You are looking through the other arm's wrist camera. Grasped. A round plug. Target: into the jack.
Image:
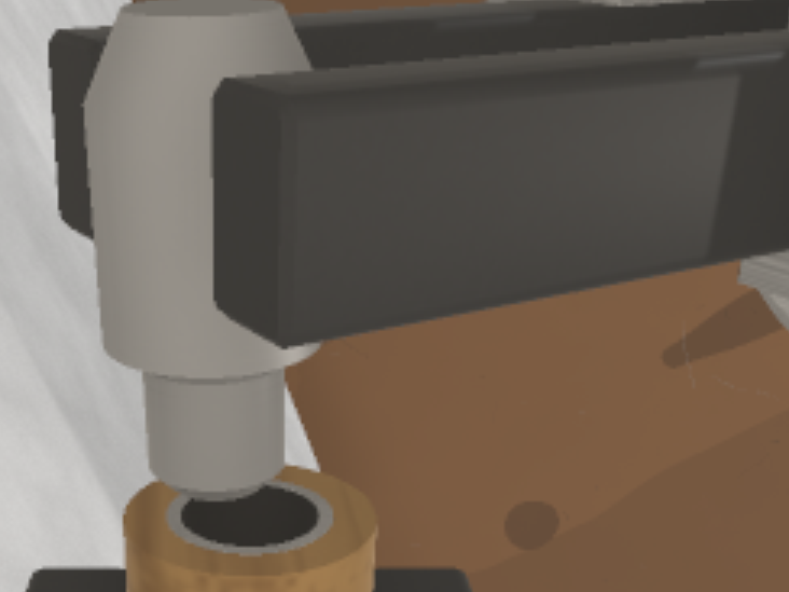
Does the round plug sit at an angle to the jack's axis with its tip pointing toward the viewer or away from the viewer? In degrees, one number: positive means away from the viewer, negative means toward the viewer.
1
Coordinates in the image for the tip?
(217, 479)
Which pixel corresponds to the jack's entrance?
(249, 514)
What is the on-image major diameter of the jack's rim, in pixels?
139 px
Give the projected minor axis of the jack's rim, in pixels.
62 px
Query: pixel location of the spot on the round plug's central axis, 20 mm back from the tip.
(210, 271)
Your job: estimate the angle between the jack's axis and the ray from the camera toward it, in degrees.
63°
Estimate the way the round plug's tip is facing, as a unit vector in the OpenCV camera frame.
[0.02, 0.86, 0.52]
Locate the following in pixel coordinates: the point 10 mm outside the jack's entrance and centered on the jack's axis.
(250, 417)
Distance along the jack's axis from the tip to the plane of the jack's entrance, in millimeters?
4 mm
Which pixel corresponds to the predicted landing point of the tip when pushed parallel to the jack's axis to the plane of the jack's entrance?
(217, 513)
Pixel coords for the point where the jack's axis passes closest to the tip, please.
(250, 481)
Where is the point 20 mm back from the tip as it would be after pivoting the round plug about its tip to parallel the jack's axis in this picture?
(215, 270)
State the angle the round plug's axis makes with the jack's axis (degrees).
2°
